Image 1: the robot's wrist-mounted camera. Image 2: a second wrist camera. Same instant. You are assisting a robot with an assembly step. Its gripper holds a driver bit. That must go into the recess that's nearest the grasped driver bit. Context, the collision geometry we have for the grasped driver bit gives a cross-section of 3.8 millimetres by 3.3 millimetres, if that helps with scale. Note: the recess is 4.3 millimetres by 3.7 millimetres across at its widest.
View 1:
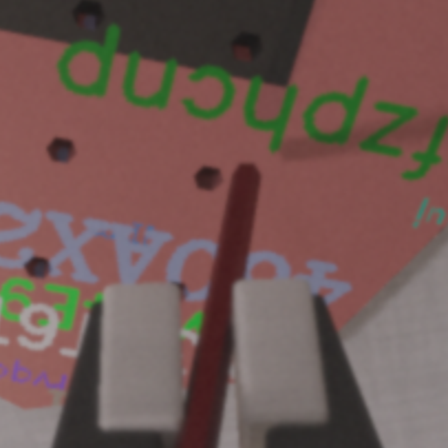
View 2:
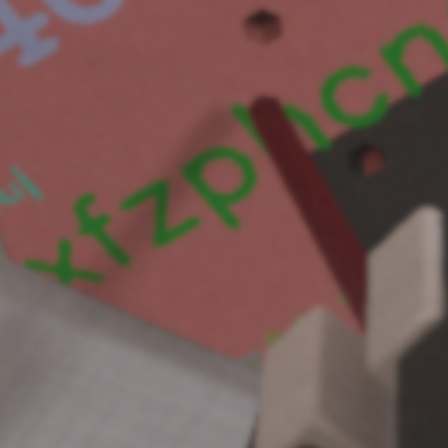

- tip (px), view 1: (247, 174)
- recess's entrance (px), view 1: (208, 178)
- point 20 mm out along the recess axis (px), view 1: (214, 264)
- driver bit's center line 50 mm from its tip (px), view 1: (204, 402)
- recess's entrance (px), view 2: (262, 27)
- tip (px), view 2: (263, 109)
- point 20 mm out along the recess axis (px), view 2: (283, 139)
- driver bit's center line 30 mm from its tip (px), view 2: (359, 284)
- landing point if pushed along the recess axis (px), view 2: (258, 80)
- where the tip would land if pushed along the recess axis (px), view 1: (244, 153)
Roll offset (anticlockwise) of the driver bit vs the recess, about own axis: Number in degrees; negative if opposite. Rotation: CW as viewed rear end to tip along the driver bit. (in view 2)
15.1
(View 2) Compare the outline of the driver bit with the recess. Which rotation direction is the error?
Counterclockwise
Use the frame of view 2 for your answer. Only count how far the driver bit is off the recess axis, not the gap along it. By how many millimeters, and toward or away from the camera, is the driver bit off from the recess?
5.9 mm away from the camera.
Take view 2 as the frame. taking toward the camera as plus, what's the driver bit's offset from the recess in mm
-5.9 mm
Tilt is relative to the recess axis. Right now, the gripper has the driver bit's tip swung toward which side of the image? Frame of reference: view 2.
Left
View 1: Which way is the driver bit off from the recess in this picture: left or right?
right
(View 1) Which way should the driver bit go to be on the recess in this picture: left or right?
left
